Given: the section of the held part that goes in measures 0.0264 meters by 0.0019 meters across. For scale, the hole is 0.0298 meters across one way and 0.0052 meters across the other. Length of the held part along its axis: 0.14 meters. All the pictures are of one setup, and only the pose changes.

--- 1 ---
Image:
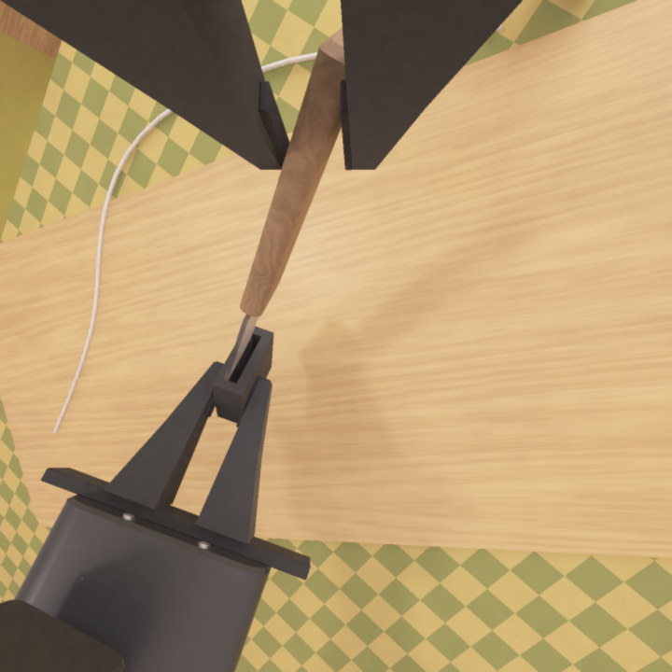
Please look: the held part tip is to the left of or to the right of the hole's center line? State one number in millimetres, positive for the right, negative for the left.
-5
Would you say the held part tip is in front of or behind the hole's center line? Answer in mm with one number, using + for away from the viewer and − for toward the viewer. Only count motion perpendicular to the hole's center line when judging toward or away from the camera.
-6
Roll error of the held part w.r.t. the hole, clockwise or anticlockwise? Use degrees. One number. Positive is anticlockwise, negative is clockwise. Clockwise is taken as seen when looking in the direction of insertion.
1
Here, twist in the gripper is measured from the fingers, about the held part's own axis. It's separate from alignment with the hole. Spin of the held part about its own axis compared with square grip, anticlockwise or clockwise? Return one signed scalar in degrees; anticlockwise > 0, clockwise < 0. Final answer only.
-11
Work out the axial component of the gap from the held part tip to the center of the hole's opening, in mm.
1

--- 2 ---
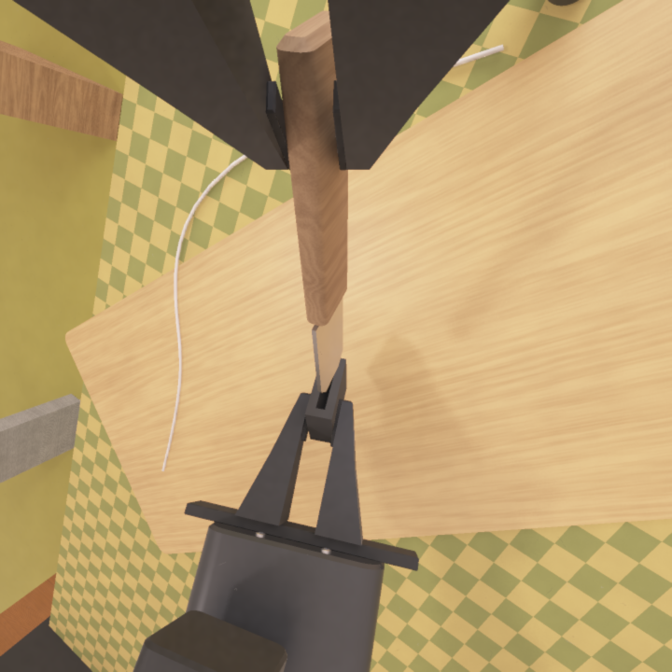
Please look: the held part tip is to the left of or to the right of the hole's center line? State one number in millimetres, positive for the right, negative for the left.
3
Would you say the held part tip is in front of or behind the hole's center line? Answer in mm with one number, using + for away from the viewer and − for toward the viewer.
-12
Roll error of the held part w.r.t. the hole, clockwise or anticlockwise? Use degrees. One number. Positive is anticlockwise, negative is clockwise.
-10
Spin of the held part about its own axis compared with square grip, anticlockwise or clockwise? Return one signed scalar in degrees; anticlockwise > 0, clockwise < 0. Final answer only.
-19
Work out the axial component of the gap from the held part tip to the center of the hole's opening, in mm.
28

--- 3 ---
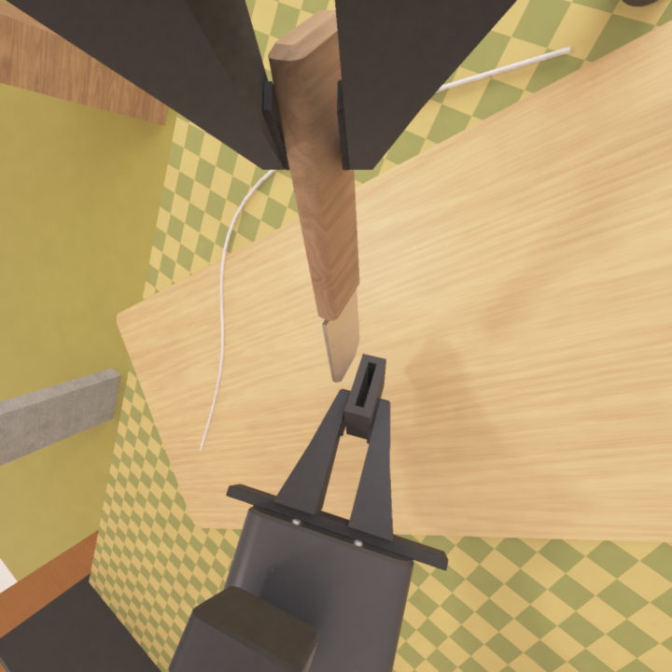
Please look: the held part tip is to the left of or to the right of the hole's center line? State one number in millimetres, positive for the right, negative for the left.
-10
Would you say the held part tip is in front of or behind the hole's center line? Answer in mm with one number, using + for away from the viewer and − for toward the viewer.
-9
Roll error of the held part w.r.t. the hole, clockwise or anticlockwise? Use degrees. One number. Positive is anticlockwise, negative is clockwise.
-9
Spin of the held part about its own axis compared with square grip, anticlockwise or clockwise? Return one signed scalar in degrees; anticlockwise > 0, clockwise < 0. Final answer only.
-24
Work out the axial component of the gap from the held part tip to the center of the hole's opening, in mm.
33

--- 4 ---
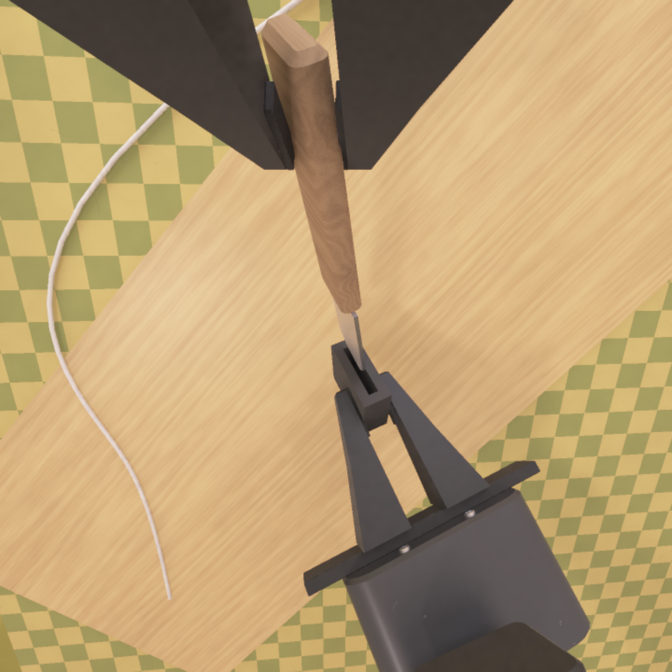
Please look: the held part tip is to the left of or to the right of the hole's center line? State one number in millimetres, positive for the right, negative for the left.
-3
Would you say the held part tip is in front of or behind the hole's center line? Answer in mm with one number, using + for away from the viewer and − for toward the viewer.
6
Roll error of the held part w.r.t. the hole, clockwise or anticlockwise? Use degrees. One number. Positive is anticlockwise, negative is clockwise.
-1
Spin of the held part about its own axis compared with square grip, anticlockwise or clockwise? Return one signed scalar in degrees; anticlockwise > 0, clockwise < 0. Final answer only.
27
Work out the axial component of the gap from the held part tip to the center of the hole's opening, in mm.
3

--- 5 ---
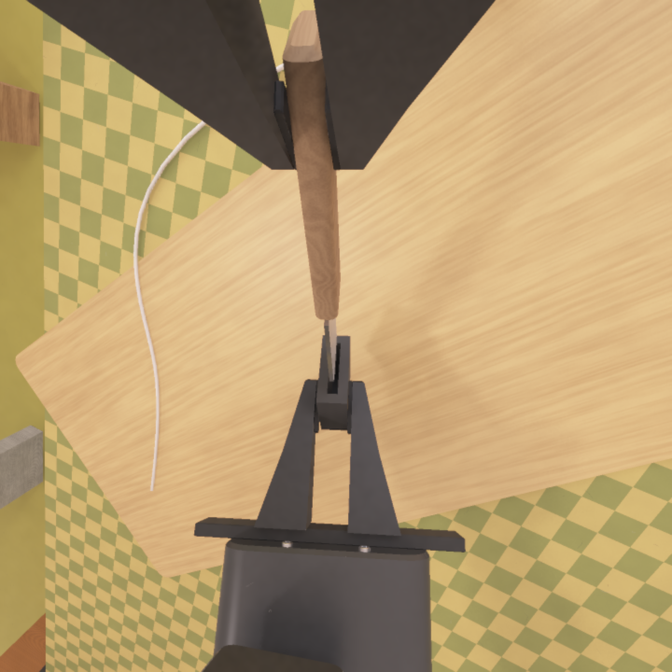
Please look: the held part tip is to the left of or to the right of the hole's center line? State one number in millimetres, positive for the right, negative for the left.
0
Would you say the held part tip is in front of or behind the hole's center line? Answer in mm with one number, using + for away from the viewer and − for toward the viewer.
0
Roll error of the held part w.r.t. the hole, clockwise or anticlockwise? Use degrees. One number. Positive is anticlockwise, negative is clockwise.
0
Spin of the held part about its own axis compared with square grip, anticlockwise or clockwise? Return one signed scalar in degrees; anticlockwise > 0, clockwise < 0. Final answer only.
0
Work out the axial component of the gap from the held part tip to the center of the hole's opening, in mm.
2

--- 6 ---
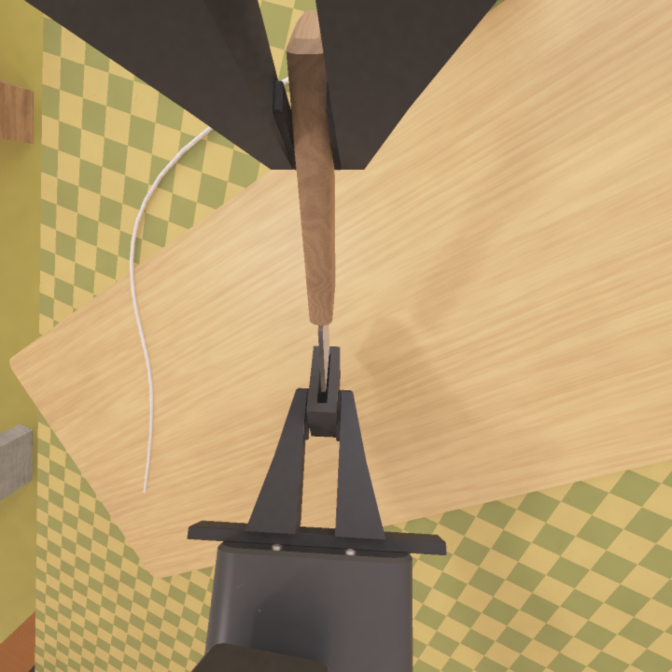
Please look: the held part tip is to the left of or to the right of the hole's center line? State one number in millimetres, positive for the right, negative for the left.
1
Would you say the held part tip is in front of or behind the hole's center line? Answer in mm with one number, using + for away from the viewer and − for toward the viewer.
-6
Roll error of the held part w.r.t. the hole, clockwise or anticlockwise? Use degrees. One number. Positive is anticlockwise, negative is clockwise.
0
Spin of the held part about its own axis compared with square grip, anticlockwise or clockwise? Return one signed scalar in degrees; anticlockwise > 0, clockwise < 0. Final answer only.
0
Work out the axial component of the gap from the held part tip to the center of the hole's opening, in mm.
12

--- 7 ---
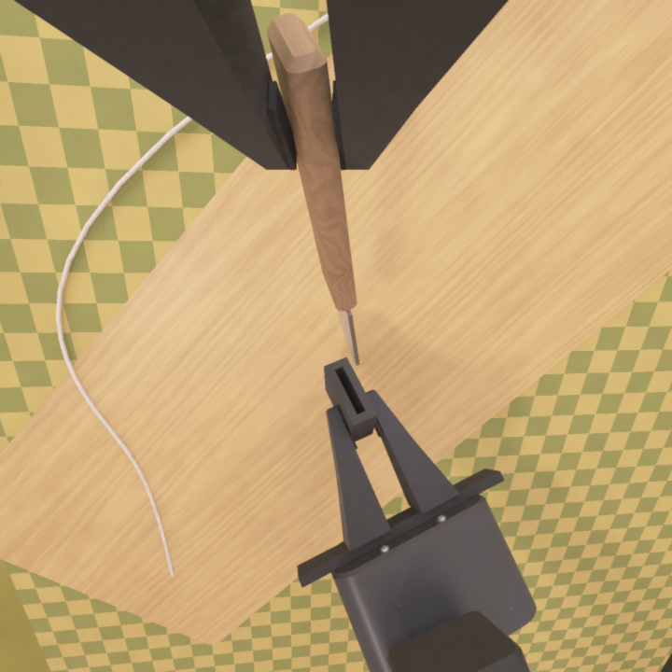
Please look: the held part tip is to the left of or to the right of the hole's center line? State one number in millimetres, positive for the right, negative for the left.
-1
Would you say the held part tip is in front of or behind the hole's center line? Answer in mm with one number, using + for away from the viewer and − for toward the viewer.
9
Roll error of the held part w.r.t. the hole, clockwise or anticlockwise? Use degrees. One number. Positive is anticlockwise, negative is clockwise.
-7
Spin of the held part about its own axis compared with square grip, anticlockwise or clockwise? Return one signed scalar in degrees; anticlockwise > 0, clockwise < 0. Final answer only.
20
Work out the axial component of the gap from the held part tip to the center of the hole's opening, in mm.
29

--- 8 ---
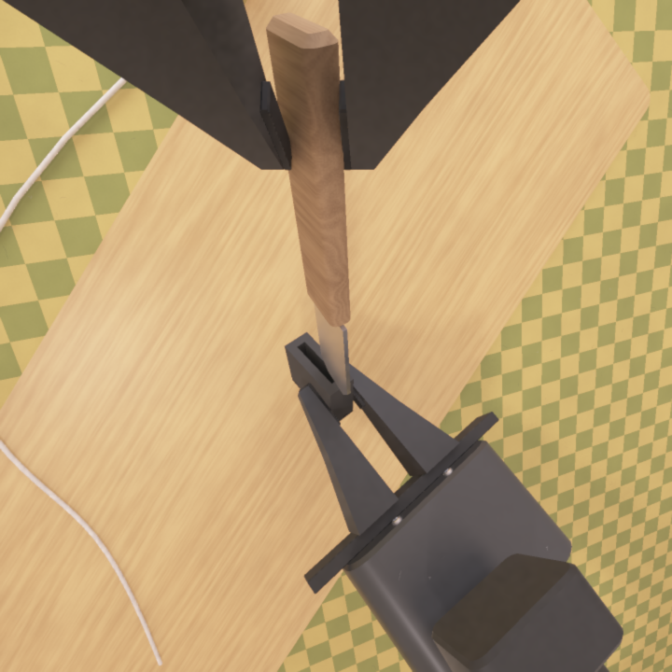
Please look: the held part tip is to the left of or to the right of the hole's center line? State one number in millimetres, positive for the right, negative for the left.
8
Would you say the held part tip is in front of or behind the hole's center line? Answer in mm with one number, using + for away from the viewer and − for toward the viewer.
-15
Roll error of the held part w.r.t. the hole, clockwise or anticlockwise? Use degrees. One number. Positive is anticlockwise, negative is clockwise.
-11
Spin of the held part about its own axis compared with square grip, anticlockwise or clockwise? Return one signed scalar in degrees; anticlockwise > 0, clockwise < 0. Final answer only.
31
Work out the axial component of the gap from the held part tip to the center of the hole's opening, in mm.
3
